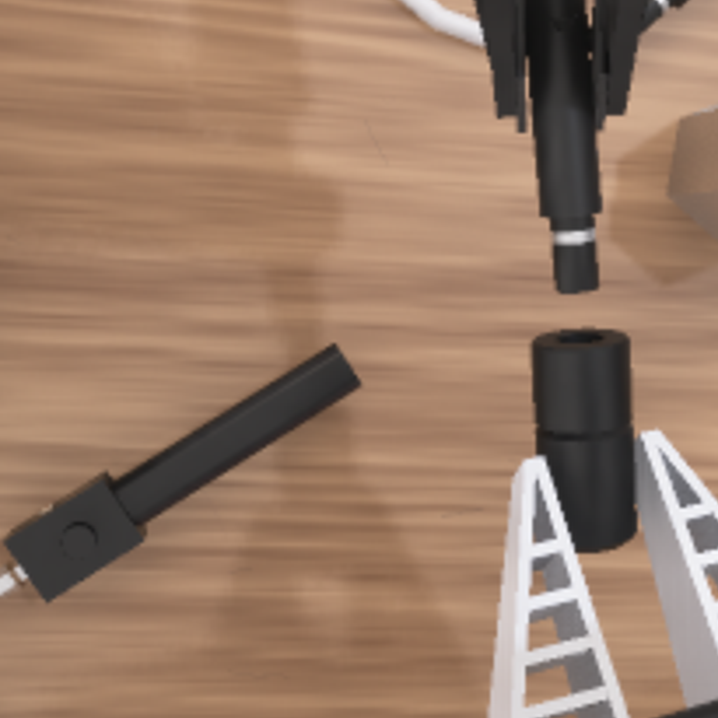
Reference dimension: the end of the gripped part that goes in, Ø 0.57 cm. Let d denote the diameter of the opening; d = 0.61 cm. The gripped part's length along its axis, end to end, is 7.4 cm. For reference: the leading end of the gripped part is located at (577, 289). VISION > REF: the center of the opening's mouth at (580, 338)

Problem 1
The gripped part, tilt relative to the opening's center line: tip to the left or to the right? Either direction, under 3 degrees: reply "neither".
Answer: neither
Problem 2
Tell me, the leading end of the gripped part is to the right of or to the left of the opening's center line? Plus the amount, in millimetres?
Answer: 0.0 mm
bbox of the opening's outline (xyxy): [556, 332, 603, 343]
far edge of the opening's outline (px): (579, 333)
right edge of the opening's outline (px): (603, 336)
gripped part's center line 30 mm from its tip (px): (557, 47)
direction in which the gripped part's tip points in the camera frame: [0.08, 0.97, 0.23]
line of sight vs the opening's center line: 77.8 degrees
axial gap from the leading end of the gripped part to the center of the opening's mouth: 6.0 mm
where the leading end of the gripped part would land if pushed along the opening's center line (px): (579, 335)
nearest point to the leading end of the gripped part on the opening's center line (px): (577, 291)
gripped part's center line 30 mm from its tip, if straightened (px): (566, 46)
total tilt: 2.1 degrees
